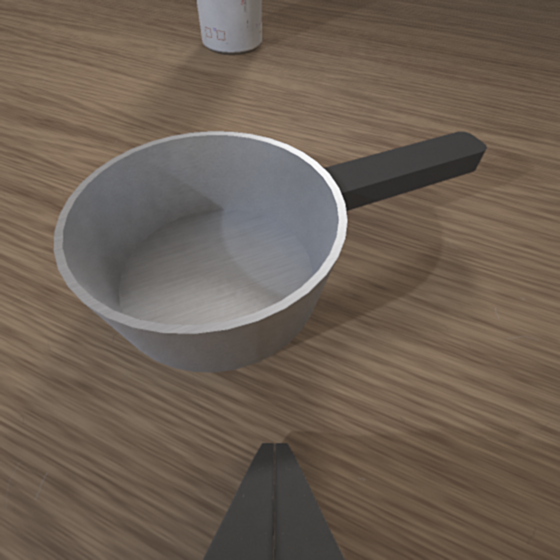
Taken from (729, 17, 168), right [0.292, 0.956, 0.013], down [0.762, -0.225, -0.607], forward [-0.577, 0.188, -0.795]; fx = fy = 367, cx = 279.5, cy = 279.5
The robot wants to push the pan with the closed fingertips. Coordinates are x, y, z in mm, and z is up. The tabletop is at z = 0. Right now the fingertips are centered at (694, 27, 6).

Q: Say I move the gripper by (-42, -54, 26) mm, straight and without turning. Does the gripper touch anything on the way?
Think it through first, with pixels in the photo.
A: Path of the gripper's tip: (274, 449) to (112, 366)
Height above the table: 6 mm to 32 mm
Nothing is in the way.
Answer: No.

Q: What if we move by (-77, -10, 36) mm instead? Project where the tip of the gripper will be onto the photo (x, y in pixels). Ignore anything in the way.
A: (204, 259)

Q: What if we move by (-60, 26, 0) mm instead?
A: (290, 314)
